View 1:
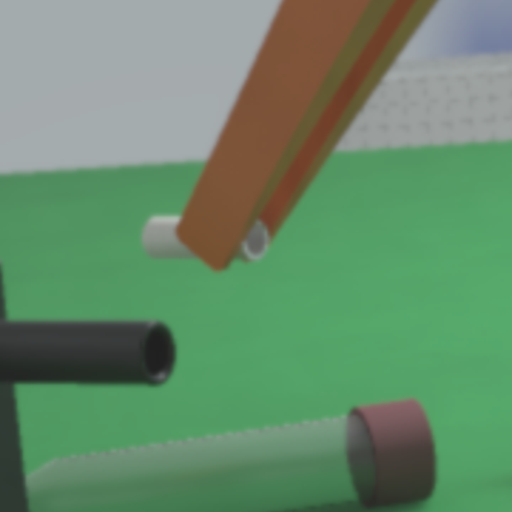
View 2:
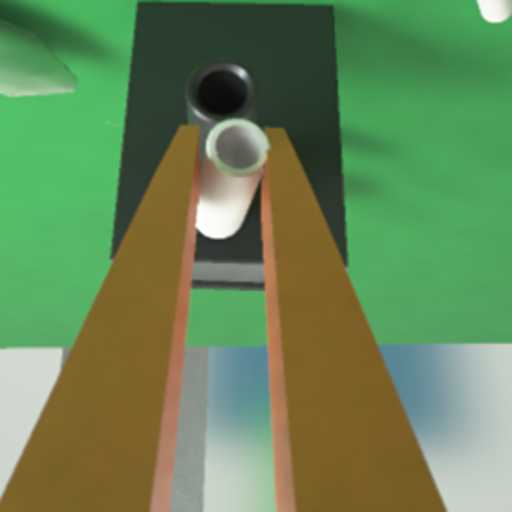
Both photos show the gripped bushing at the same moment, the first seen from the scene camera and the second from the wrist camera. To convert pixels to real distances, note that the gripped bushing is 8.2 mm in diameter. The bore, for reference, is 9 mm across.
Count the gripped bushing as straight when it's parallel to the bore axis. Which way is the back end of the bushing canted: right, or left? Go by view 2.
It's canted right.
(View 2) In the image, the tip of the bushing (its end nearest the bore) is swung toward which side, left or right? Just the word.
left
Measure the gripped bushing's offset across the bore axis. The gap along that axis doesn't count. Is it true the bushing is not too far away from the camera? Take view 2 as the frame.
Yes
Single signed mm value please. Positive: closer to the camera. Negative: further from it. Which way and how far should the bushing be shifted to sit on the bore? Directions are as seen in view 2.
-23.3
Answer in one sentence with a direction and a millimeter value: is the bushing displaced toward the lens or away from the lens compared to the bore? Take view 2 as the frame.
It is displaced 23.3 mm toward the lens.
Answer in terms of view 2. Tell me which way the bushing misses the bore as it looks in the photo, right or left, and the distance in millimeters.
Left, 1.0 millimeters
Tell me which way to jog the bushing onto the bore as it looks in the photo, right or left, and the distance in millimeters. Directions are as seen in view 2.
Right, 1.0 millimeters
